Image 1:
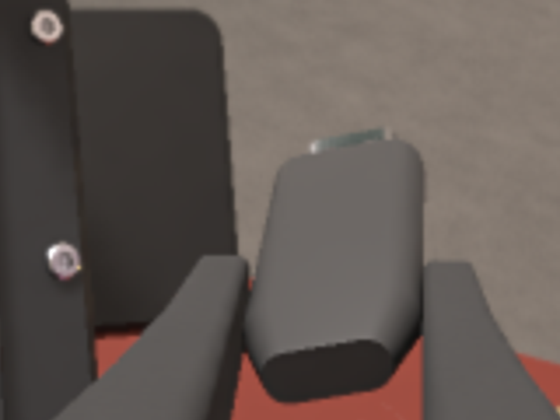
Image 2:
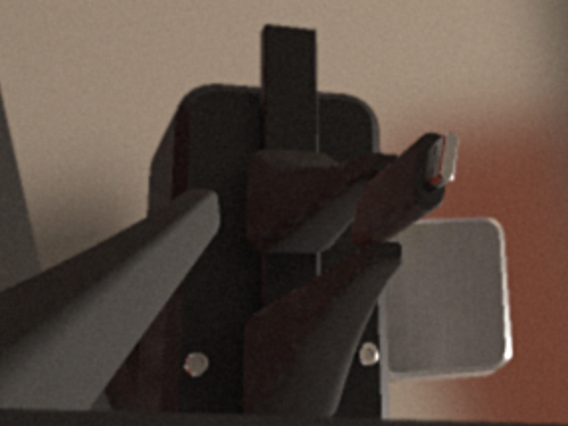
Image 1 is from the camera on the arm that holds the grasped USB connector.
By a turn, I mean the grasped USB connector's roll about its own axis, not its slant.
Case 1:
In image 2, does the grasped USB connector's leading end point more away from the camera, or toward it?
Toward
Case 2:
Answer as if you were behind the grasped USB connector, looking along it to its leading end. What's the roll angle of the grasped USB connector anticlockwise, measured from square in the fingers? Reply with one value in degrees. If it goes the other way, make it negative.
+12
